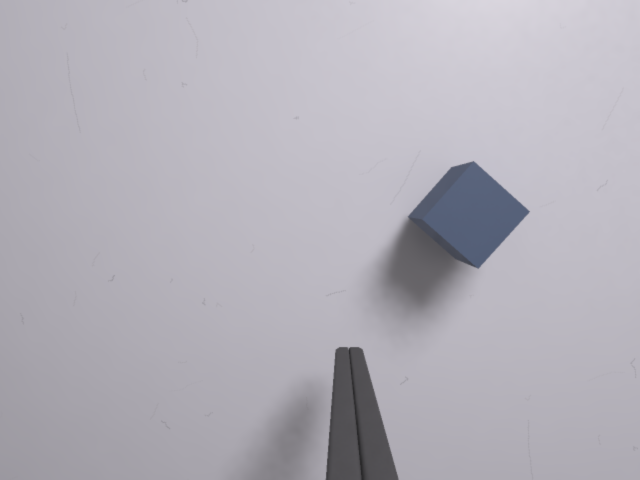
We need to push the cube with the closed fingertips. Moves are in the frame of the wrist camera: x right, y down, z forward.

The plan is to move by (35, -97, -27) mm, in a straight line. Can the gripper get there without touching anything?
Yes.
